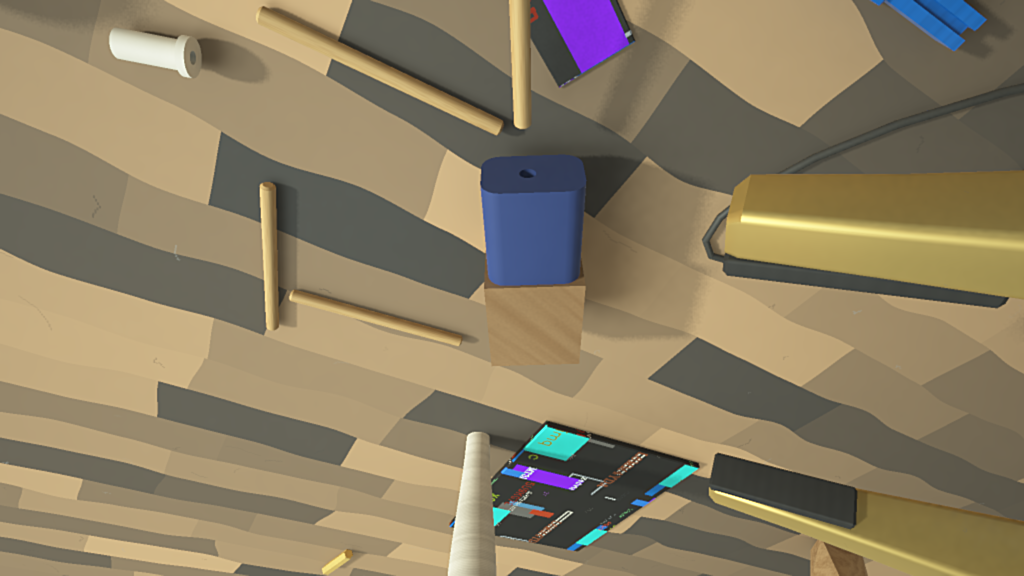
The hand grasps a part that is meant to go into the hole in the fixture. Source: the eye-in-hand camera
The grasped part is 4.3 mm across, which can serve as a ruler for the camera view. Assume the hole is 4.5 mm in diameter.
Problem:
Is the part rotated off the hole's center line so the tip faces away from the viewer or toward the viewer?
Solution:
away
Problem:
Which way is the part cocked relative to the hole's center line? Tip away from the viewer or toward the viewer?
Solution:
away
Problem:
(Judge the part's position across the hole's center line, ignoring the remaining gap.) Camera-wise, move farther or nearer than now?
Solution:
Nearer
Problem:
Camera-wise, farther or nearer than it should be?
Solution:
Farther
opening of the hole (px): (527, 173)
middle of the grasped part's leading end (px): (522, 125)
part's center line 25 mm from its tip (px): (520, 24)
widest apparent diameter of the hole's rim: 17 px
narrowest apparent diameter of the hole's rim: 9 px
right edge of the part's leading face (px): (528, 125)
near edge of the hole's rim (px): (527, 178)
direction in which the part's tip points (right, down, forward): [0.03, 0.59, 0.81]
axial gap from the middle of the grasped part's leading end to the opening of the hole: 12 mm
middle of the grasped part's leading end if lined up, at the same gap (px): (526, 130)
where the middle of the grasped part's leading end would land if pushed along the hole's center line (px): (523, 168)
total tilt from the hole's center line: 10 deg
